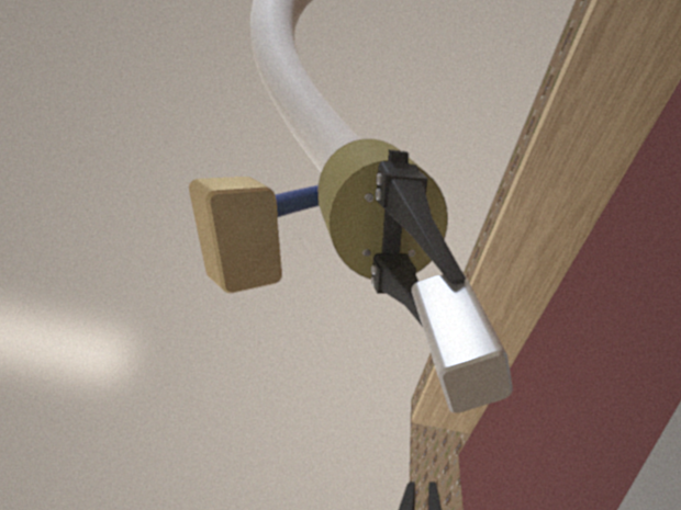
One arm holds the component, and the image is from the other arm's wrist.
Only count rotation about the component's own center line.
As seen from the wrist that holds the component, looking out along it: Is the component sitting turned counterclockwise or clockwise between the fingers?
Clockwise

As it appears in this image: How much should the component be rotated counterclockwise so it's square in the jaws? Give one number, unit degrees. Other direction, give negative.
-22.7

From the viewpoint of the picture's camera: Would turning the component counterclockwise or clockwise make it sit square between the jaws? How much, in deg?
22.7° clockwise

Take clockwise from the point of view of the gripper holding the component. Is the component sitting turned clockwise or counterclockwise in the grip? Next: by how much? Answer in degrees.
22.7° clockwise
